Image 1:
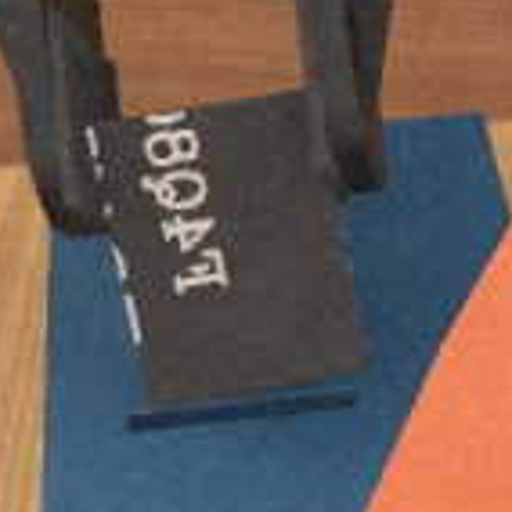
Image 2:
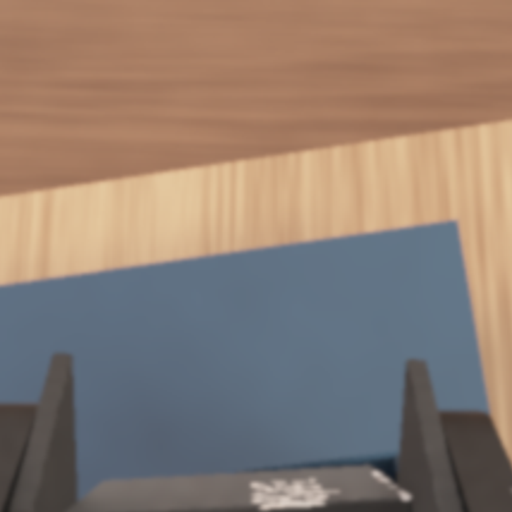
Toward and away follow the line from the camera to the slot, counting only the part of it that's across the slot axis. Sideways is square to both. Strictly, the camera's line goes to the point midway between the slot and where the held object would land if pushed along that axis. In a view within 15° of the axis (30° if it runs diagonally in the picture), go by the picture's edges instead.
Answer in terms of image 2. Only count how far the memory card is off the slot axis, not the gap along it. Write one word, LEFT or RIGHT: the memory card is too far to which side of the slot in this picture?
LEFT
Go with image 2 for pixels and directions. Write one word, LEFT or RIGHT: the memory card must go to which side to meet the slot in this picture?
RIGHT
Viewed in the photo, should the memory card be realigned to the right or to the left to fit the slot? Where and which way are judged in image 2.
Right
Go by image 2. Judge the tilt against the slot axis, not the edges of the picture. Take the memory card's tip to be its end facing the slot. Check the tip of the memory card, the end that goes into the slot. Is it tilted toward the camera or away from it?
Away from it
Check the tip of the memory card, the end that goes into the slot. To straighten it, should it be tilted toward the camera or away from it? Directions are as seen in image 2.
Toward the camera
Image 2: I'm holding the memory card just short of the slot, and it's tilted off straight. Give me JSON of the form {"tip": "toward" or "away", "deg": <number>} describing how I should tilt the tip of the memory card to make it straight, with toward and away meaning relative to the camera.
{"tip": "toward", "deg": 24}
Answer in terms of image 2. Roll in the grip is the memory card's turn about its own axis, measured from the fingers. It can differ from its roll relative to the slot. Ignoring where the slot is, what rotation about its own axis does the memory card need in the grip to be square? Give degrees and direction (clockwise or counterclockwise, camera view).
4° clockwise
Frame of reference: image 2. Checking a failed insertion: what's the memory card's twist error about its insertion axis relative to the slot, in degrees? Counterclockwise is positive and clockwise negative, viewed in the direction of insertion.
-3°
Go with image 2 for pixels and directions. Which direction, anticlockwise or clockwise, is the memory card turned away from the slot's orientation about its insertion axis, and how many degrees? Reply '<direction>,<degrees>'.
clockwise,3
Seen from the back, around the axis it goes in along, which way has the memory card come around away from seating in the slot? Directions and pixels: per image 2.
Clockwise
